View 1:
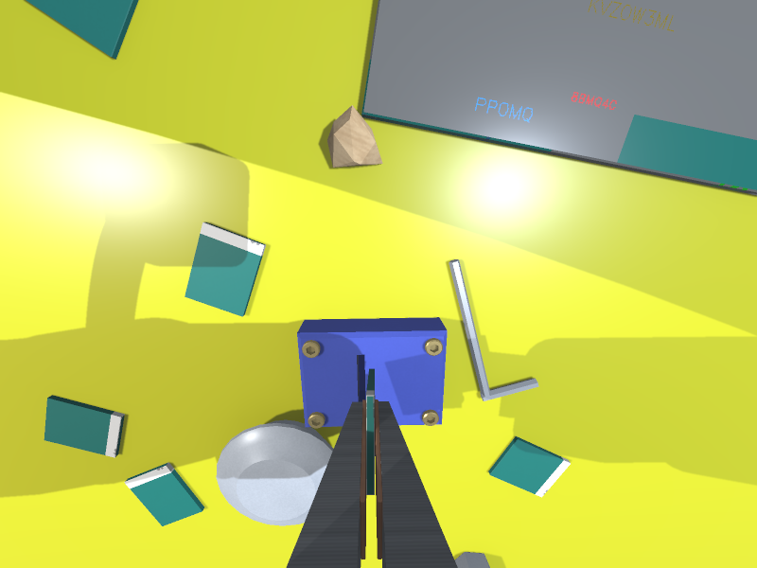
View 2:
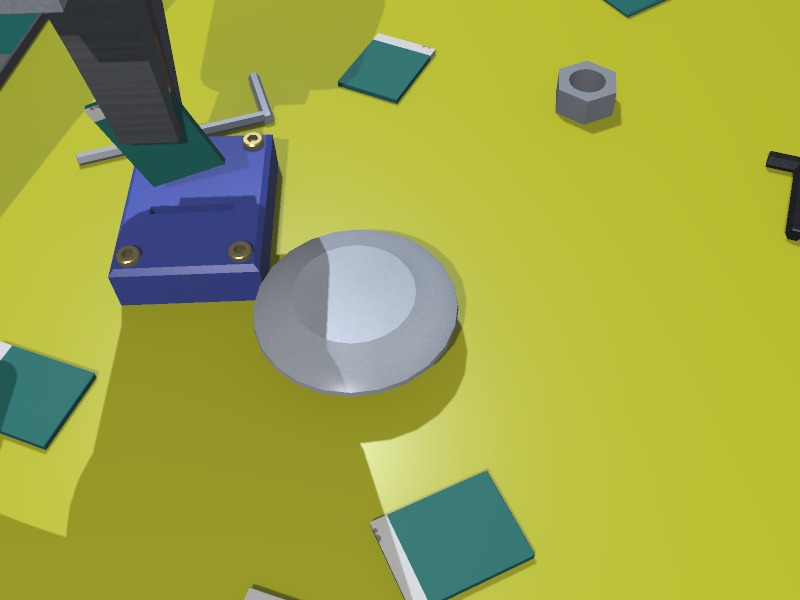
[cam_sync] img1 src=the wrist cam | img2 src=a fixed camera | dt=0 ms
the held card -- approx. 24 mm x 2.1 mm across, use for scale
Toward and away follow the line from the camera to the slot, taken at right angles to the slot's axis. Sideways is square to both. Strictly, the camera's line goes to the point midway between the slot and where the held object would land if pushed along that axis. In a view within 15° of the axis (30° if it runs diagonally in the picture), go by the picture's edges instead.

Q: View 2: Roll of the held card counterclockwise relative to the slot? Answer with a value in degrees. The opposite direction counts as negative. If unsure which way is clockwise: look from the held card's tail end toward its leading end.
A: -0.5

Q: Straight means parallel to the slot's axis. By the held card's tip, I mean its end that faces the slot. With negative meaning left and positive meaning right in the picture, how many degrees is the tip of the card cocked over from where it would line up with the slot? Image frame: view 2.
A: 19.5°

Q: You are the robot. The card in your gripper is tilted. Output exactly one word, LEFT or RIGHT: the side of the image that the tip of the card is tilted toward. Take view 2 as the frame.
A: RIGHT

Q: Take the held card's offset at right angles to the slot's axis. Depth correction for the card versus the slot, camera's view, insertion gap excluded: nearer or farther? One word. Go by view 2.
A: nearer

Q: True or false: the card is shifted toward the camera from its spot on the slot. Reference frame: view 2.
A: False
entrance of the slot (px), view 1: (361, 383)
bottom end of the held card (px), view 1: (372, 402)
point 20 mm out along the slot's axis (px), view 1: (359, 420)
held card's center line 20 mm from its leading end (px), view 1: (371, 425)
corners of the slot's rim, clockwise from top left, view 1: (356, 354), (364, 354), (365, 410), (358, 410)
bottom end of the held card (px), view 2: (189, 173)
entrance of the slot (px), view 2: (192, 208)
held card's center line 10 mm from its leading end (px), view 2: (169, 150)
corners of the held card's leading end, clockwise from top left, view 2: (155, 182), (225, 159), (225, 164), (154, 187)
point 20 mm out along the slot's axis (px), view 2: (176, 158)
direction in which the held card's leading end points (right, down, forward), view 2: [0.38, 0.54, 0.75]
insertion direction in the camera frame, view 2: [0.03, 0.61, 0.79]
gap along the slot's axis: 10.4 mm
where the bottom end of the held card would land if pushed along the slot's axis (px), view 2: (197, 198)
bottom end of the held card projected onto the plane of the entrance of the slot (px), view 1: (371, 385)

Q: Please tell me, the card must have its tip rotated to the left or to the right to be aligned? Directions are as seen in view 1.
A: To the left.

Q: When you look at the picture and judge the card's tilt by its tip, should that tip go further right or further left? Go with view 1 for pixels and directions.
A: The tip should go further left.
